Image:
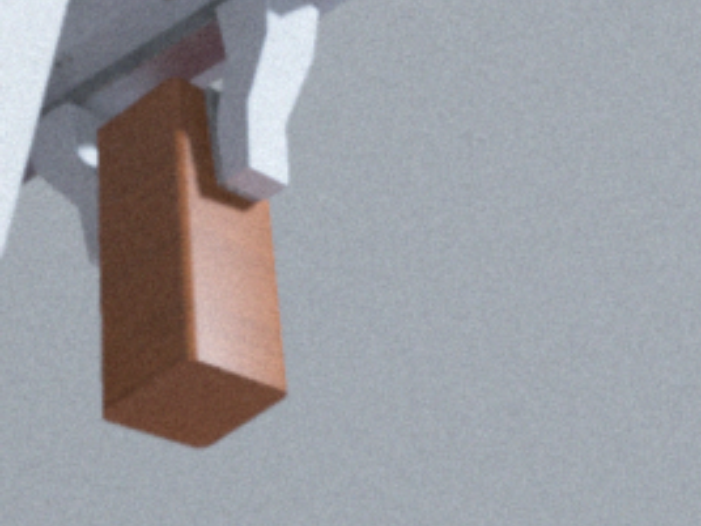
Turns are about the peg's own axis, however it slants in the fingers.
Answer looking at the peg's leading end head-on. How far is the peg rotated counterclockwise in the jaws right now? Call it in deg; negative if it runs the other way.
5
